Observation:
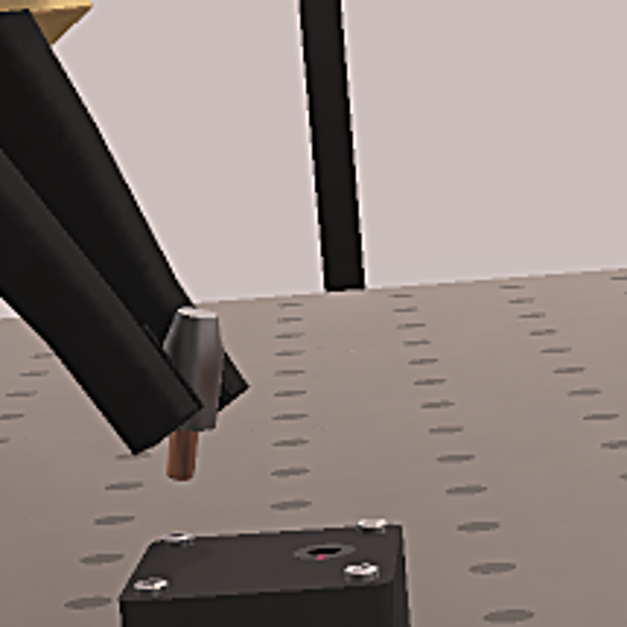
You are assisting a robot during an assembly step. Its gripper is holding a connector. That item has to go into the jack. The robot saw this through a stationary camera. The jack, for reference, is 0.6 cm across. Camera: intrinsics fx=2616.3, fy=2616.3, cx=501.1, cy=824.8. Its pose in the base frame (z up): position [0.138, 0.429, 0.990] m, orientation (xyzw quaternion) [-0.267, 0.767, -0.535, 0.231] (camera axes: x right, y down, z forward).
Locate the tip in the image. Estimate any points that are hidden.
(179, 478)
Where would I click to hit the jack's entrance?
(323, 551)
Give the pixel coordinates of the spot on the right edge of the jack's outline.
(340, 550)
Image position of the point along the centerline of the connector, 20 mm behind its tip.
(190, 376)
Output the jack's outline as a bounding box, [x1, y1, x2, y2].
[307, 548, 340, 555]
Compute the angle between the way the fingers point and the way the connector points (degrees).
47
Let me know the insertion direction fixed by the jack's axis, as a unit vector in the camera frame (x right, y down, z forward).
[0.07, 0.95, 0.32]
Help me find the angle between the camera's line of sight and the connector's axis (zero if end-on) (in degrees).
75
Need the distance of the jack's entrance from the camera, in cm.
47.8 cm
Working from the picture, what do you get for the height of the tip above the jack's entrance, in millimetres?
9.2
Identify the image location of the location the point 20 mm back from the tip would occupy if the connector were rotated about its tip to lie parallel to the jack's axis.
(167, 374)
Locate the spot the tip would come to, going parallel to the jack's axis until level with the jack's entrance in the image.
(184, 525)
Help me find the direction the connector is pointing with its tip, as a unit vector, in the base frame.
[0.21, 0.10, -0.97]
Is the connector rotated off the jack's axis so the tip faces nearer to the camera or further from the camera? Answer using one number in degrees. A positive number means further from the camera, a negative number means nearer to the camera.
5
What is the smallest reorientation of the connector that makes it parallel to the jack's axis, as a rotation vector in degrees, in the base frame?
[-6, 12, 0]
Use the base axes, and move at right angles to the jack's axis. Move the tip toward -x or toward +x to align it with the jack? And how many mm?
42.9 mm -x
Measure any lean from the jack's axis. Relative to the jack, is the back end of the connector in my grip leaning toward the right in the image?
Yes
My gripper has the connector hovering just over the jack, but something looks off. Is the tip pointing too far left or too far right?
Too far left.
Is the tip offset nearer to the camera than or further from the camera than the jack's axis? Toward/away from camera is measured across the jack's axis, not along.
further
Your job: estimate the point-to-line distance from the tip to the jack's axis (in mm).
43.2
